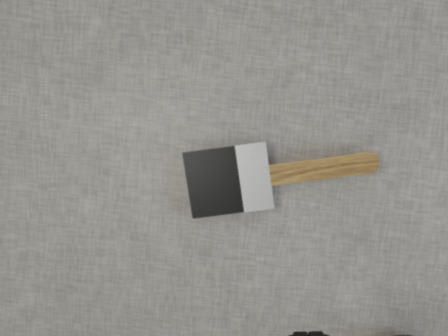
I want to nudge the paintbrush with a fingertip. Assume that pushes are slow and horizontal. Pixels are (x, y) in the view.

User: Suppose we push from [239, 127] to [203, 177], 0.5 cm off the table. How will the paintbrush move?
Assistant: It slides, and turns counterclockwise by about 20° (seen from above).
